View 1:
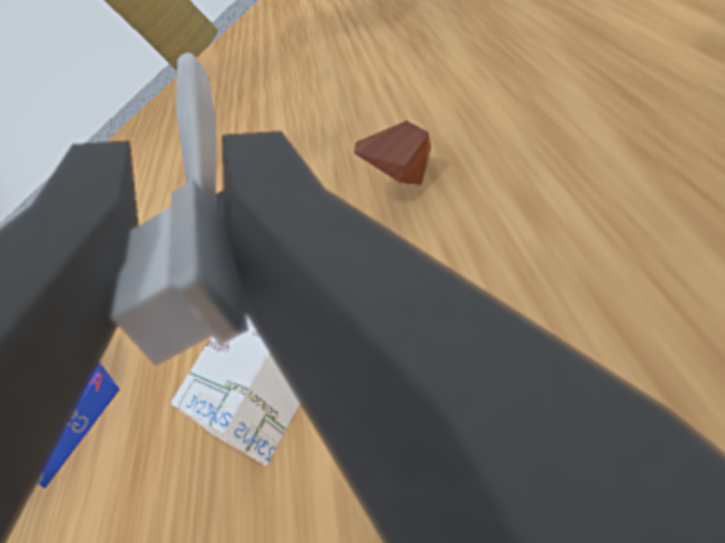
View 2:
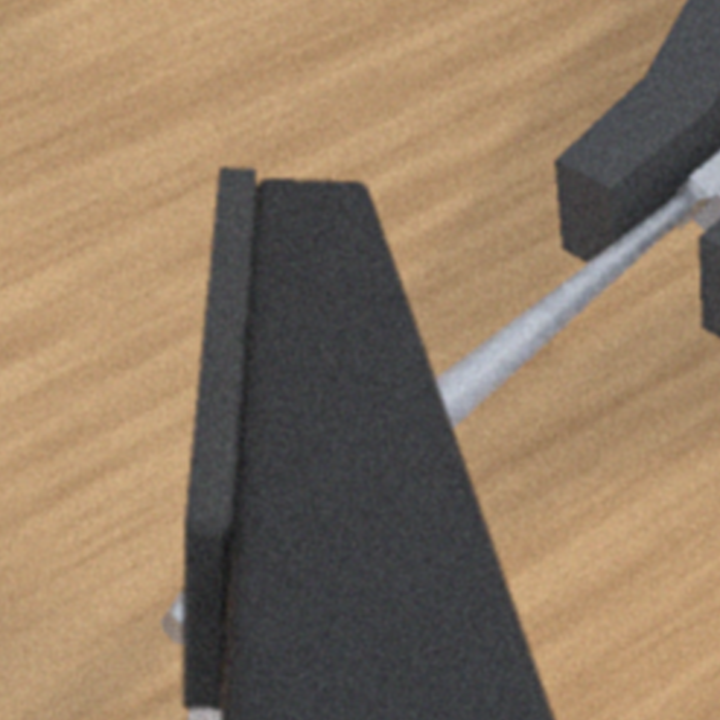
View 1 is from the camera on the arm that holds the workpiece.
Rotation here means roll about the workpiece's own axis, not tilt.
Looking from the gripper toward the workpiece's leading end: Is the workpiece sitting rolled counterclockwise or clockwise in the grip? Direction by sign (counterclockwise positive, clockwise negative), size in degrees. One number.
32

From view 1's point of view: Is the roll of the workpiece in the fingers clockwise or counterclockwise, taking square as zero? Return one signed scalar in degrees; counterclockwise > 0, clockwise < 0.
32

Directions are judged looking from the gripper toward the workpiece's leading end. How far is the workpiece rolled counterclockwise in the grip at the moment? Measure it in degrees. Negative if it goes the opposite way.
32

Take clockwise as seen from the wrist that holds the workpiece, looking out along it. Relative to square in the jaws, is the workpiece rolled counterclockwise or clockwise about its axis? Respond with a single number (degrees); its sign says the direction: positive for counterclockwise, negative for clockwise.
32
